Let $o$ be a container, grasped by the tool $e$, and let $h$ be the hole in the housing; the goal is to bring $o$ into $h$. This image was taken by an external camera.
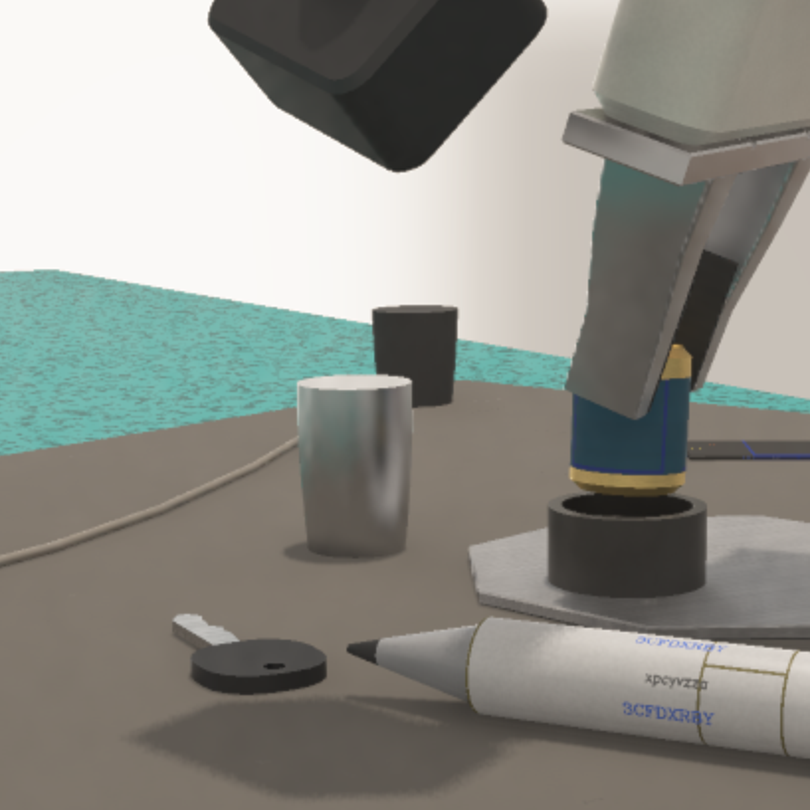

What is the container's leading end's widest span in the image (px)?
95
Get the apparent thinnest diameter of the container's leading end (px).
13
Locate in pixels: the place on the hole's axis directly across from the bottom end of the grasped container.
(627, 489)
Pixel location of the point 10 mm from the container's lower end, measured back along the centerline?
(628, 441)
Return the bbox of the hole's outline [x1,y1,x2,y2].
[561, 492, 693, 517]
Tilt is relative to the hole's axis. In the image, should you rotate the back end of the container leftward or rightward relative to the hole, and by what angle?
Leftward, 2°
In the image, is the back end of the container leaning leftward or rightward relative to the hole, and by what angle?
Rightward, 2°
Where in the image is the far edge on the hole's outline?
(627, 492)
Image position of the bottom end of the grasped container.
(626, 489)
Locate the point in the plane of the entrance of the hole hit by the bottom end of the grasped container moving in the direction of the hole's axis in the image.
(626, 504)
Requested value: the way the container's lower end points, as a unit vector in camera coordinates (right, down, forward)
[-0.02, 0.99, 0.14]
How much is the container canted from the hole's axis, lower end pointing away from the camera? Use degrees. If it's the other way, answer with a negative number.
-3
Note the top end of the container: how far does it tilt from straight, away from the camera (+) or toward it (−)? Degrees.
3°
